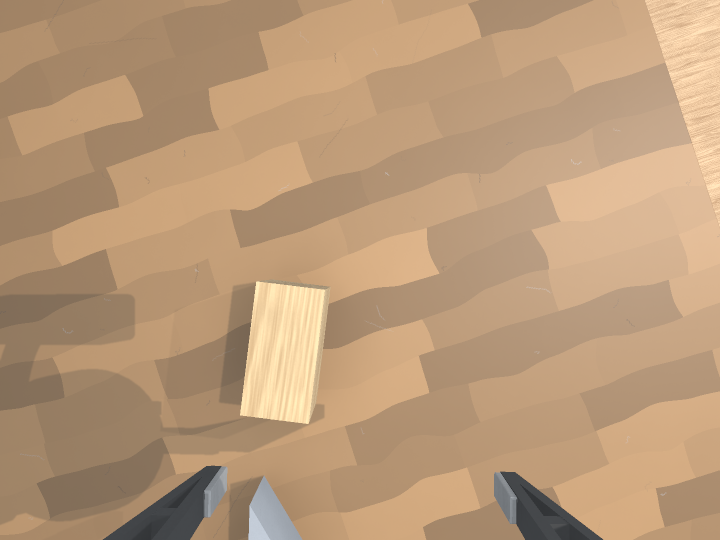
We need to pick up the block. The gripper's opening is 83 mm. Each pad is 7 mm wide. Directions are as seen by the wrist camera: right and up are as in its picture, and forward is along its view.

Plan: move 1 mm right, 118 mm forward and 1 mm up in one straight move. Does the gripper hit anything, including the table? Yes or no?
Yes
